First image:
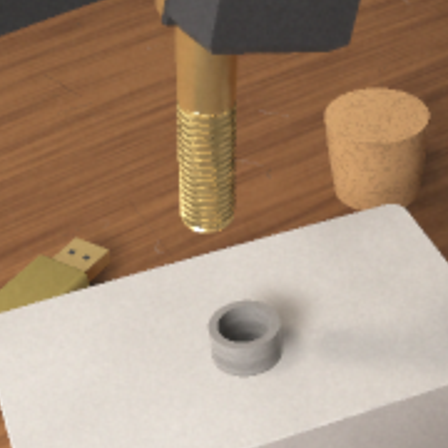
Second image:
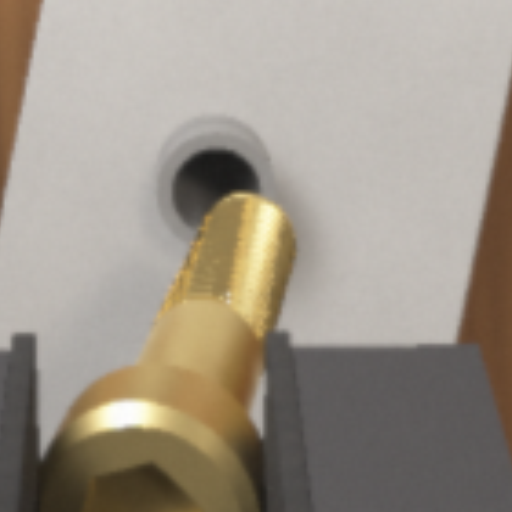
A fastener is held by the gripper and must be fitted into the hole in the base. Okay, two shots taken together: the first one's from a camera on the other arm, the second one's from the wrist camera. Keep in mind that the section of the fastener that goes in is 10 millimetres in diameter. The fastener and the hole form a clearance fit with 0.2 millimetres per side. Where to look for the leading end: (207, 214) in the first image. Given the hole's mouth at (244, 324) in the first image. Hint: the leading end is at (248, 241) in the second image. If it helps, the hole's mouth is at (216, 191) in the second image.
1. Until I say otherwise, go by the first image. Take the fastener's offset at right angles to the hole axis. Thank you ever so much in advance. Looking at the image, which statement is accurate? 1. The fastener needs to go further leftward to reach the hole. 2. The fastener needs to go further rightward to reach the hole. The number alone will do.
2
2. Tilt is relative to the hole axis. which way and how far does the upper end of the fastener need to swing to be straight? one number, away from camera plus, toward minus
+10.2°
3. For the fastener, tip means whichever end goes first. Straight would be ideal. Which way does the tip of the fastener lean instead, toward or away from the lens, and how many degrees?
Away from the lens, 10.2°
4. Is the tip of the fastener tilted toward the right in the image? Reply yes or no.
no
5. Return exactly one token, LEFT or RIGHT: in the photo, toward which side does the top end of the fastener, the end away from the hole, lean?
RIGHT
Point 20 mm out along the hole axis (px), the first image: (235, 242)
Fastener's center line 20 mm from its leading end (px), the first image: (206, 131)
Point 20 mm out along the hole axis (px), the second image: (224, 254)
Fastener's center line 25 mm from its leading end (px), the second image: (209, 344)
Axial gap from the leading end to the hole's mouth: 27.1 mm
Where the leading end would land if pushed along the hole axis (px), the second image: (233, 158)
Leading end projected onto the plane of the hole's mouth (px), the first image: (221, 326)
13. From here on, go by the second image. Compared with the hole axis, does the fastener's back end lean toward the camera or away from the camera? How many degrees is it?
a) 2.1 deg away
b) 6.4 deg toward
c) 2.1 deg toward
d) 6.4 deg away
c
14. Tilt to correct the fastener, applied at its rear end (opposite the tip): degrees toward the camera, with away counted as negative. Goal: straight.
-2.1°
